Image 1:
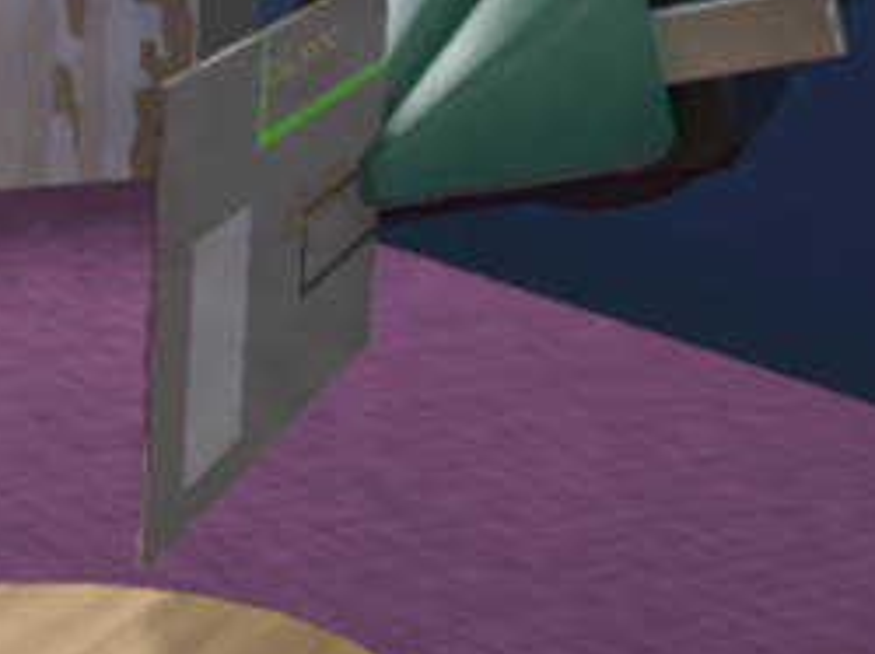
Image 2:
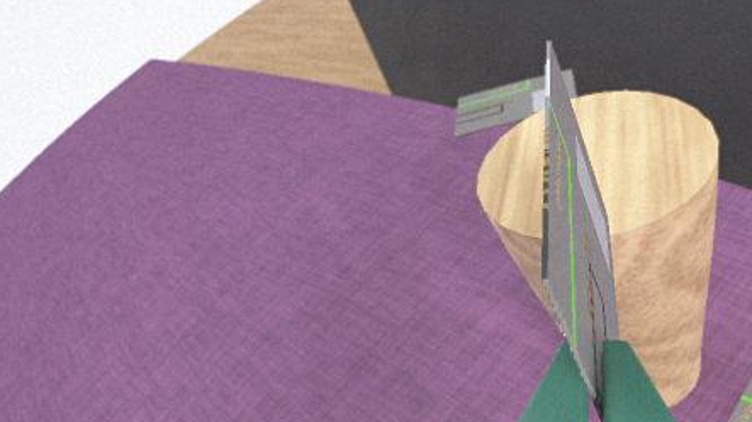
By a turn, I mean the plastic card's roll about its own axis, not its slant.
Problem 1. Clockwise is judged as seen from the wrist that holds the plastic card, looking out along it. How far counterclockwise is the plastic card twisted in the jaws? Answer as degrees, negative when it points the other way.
16
